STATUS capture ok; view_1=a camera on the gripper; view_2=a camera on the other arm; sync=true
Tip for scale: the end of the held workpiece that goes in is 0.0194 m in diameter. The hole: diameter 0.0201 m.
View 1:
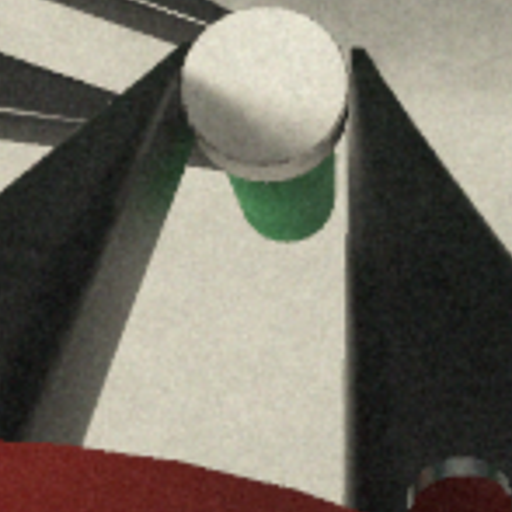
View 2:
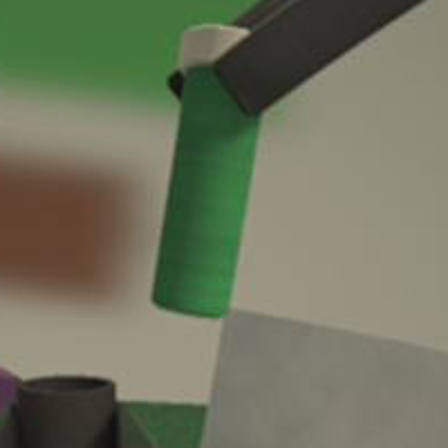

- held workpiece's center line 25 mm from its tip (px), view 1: (281, 165)
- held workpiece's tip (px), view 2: (188, 311)
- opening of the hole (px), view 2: (65, 383)

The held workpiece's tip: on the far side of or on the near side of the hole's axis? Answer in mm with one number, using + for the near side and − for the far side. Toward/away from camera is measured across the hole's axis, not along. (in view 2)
-8.2

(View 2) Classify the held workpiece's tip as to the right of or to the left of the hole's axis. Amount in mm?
right, 29.4 mm
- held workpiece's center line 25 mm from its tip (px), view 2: (205, 210)
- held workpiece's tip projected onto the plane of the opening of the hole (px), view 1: (281, 222)
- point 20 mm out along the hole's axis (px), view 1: (306, 58)
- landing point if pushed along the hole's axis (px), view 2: (187, 378)

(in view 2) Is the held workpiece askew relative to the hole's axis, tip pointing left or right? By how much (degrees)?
left, 8 deg

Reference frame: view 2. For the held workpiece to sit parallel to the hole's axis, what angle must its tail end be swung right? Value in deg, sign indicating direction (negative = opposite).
-8

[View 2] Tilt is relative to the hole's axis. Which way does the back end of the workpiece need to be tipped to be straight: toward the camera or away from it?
The back end needs to be tipped away from the camera.
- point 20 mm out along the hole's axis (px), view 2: (64, 298)
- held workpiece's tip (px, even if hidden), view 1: (287, 197)
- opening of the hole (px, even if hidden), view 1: (297, 98)
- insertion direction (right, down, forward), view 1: [-0.16, 0.43, 0.89]

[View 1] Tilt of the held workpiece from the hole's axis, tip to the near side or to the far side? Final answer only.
far side

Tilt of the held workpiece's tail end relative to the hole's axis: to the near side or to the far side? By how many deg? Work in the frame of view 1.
near side, 7 deg
